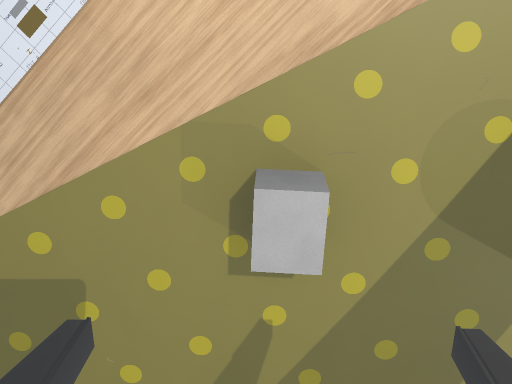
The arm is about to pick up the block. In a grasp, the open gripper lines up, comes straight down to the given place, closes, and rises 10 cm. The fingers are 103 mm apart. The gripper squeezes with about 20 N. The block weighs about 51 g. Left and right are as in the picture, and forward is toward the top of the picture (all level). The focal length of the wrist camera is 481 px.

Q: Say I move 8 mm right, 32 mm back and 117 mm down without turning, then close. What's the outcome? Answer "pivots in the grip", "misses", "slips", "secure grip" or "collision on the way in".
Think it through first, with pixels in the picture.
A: Open fingertips: (192, 251) and (384, 254)
Their height above the table: 21 mm
Way in: clear.
The fingers overlap it by 13 mm from their tips.
Width at the pads: 36 mm
Once gripped, the pads press on it head-on.
Weight: about 51 g
Center of mass: (288, 219), 19 mm horizontally from the middle of where it's gripped
The pads can hold that.
Answer: secure grip
